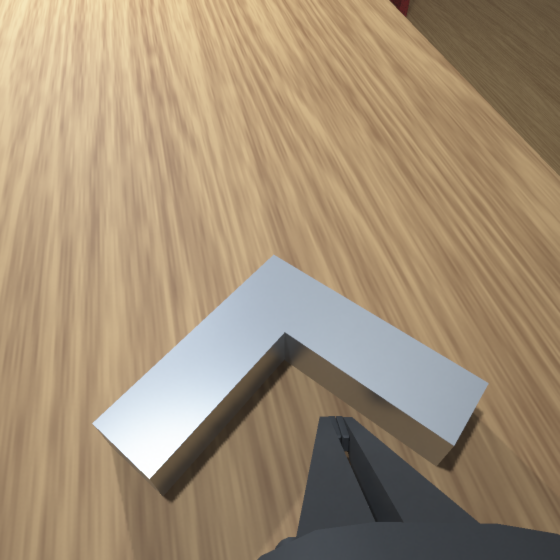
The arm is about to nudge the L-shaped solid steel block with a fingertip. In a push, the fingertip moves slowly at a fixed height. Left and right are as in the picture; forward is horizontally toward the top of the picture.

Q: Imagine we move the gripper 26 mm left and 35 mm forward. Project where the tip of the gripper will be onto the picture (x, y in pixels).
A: [261, 335]

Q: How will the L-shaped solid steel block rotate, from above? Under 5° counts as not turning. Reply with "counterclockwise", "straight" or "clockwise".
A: straight

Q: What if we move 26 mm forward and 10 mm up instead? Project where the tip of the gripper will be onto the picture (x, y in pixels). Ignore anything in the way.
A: [332, 342]

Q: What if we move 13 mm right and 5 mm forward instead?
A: [372, 408]

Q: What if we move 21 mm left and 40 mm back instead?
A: [272, 557]

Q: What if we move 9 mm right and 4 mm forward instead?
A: [358, 410]

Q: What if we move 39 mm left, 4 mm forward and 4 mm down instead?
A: [222, 415]

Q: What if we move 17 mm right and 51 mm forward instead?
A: [368, 302]

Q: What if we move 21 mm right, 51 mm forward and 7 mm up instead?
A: [380, 291]
